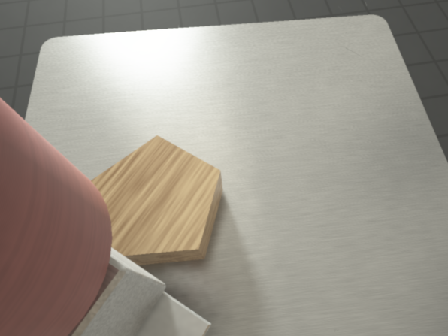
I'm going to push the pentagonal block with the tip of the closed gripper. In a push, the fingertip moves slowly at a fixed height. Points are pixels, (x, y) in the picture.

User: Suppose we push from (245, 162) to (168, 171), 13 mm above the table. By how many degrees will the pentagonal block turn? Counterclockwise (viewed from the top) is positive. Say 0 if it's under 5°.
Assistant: 18
